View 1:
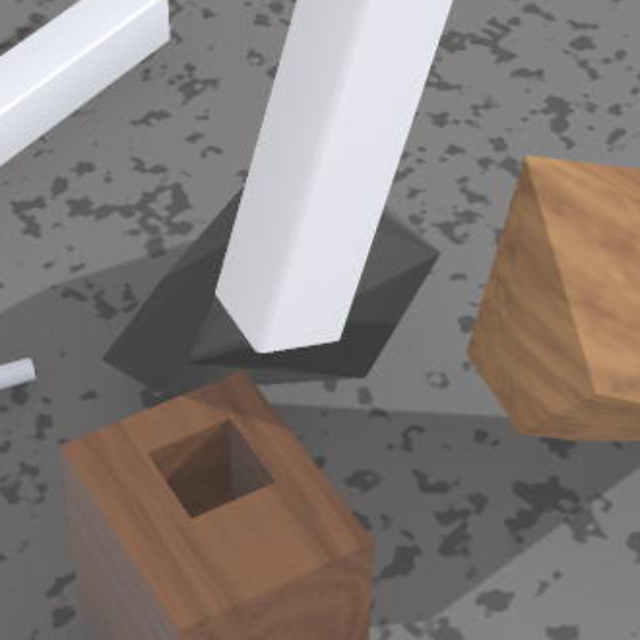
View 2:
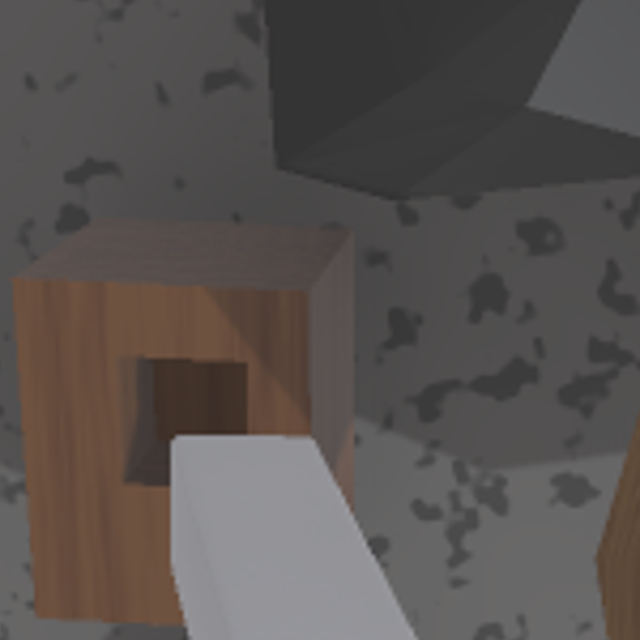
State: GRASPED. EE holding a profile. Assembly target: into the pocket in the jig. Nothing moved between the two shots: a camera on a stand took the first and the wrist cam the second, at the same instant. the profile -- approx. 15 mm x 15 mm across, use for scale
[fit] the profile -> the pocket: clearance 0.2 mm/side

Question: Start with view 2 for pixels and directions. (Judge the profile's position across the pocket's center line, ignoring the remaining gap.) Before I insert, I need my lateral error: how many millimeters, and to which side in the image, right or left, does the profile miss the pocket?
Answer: 11.9 mm, right

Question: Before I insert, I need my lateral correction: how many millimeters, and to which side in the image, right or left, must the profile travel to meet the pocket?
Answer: 11.9 mm, left

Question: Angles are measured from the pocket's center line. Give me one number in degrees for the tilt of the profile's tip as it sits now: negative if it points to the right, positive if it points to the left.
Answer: +15°

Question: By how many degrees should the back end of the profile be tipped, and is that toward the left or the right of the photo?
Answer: 15°, toward the left.

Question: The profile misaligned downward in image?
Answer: Yes

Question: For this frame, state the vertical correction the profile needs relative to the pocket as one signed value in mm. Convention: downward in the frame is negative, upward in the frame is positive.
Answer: +1.1 mm
